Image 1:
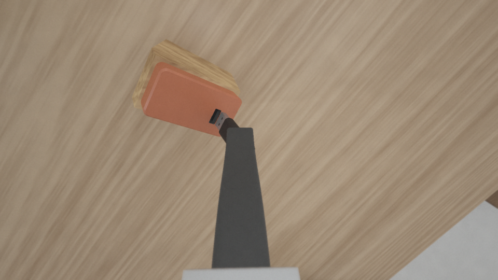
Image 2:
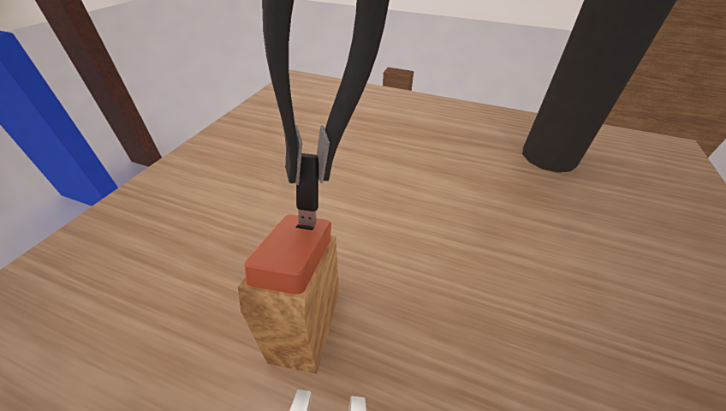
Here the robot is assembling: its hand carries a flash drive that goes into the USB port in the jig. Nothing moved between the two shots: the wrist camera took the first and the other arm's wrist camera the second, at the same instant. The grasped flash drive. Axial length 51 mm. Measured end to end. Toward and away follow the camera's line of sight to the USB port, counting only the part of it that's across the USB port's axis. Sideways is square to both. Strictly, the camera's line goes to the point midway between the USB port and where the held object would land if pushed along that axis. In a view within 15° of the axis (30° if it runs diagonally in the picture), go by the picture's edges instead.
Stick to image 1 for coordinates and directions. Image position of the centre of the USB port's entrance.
(215, 116)

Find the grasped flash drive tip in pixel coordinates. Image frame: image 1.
(220, 118)

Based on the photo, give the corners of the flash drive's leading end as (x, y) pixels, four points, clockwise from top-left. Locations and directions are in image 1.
(221, 111), (226, 113), (219, 126), (214, 124)

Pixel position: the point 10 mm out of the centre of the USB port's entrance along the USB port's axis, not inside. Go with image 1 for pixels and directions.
(219, 122)

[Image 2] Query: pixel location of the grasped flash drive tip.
(307, 223)

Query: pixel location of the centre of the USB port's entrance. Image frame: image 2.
(304, 227)

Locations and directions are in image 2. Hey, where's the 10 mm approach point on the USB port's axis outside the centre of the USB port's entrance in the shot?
(304, 214)

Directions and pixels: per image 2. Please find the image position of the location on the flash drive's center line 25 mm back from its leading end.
(307, 191)

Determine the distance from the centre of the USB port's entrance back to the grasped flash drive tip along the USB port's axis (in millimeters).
0.5 mm

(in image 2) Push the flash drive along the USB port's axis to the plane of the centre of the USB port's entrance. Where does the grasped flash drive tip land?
(307, 224)

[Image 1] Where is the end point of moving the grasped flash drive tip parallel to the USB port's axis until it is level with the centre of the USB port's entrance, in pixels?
(220, 118)

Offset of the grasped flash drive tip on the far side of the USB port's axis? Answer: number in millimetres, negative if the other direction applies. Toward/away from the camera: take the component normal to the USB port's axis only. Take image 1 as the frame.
+4.4

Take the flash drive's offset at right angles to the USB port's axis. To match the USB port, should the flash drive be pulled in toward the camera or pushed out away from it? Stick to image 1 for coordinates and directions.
Pulled in

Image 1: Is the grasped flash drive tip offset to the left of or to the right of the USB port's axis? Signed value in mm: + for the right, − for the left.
+2.4

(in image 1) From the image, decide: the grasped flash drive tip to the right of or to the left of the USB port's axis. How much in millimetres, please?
right, 2.4 mm

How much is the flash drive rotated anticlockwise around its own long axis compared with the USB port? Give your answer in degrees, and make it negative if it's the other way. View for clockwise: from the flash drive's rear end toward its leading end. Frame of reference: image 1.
+1

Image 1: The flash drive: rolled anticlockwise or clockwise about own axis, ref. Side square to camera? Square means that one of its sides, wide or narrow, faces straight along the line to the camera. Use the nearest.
anticlockwise

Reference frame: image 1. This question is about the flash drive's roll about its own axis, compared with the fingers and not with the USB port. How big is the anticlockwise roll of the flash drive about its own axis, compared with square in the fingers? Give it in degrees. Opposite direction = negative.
-30
